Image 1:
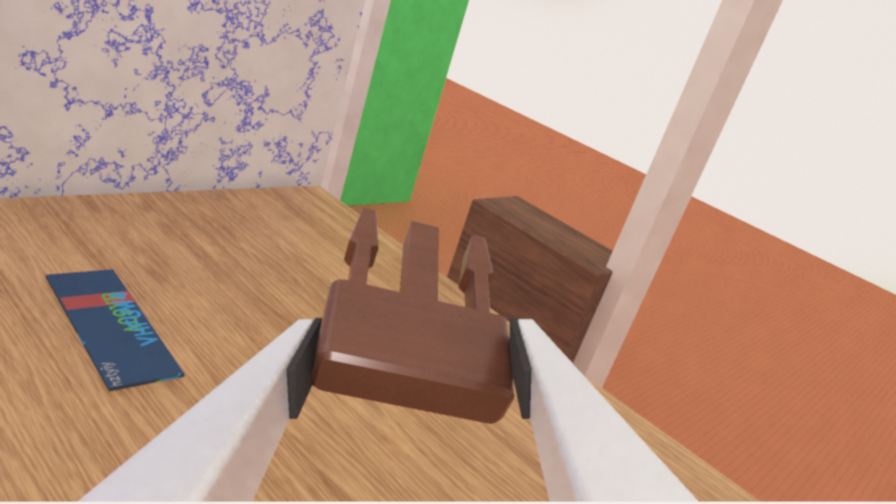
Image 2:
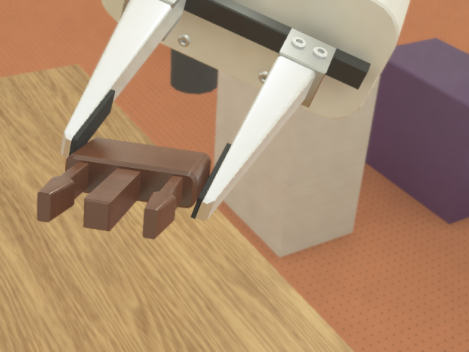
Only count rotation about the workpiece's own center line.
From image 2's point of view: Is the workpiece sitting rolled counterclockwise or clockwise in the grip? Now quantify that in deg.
17.4° counterclockwise

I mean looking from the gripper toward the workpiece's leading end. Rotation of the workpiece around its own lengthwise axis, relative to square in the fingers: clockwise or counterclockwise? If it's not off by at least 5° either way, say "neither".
clockwise

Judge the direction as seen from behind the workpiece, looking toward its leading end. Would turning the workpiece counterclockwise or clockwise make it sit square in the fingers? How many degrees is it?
17.4° counterclockwise

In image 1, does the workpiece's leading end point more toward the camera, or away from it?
away

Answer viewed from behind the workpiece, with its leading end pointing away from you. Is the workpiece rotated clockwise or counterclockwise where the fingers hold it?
clockwise
